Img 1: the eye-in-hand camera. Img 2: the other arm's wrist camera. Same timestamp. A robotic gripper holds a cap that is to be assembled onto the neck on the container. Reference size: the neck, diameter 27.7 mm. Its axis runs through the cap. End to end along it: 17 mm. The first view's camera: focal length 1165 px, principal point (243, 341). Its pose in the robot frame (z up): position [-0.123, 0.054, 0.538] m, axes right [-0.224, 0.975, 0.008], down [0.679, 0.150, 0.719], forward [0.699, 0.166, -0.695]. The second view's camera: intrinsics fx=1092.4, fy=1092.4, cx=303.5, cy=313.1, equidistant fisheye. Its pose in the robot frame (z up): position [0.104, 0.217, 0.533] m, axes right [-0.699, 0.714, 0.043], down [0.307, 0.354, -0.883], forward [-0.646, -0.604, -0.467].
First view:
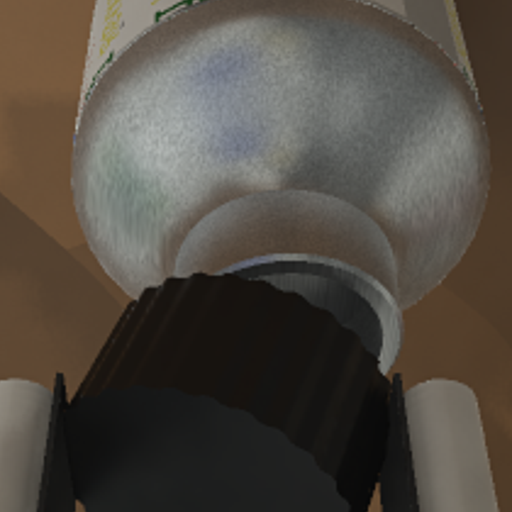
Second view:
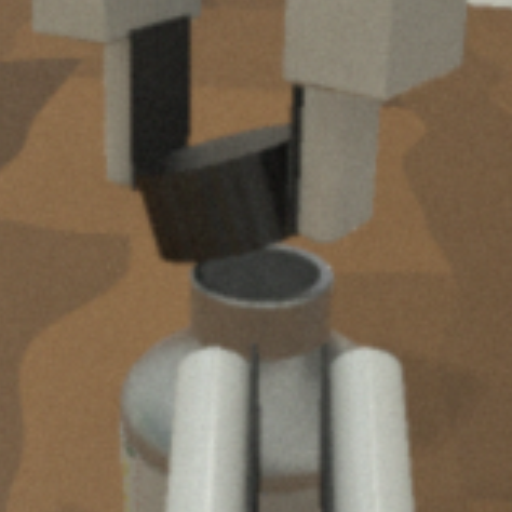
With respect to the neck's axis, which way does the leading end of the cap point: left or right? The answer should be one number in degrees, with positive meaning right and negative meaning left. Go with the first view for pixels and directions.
20
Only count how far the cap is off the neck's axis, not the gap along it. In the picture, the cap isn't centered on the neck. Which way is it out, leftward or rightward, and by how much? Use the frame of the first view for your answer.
Leftward, 4 mm
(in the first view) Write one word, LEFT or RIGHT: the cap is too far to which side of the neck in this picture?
LEFT
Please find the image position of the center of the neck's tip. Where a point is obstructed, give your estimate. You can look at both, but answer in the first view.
(287, 343)
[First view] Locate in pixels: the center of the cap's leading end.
(252, 385)
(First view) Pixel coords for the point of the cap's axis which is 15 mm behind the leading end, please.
(206, 485)
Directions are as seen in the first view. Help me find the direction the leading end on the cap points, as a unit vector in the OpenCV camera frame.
[0.33, -0.68, 0.65]
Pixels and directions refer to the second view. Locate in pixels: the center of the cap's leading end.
(244, 232)
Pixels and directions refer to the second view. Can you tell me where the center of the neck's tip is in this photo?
(261, 271)
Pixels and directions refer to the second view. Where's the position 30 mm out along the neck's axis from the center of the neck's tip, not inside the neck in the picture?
(266, 121)
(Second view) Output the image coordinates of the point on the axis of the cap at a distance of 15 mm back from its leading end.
(223, 157)
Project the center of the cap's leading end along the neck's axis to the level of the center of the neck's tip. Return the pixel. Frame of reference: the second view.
(244, 265)
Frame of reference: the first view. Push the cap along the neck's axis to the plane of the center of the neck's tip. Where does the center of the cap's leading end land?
(251, 342)
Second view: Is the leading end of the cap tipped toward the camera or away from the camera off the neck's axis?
toward
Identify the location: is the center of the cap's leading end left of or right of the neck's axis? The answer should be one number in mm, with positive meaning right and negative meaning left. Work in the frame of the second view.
-3
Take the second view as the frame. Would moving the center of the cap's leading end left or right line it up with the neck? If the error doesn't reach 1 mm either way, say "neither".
right
